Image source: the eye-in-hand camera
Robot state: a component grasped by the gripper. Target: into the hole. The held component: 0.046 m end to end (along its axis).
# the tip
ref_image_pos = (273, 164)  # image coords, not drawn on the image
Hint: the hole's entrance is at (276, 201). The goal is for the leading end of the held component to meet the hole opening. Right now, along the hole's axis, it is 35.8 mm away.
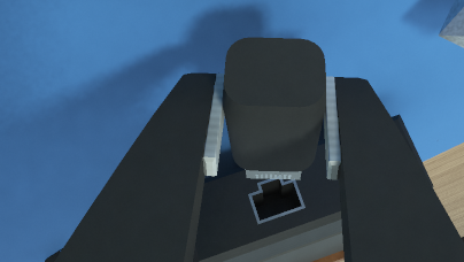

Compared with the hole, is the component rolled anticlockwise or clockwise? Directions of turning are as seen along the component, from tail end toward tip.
Clockwise
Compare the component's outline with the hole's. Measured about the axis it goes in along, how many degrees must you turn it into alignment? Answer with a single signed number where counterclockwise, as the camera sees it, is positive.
+20.7 degrees
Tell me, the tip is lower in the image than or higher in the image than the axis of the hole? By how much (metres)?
Lower, 0.0008 m
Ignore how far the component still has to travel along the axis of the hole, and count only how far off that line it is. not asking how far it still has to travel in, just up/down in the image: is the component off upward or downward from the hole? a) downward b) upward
a
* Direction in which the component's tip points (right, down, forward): [-0.02, 0.44, 0.90]
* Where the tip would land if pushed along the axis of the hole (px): (273, 203)
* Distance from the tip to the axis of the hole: 0.0012 m
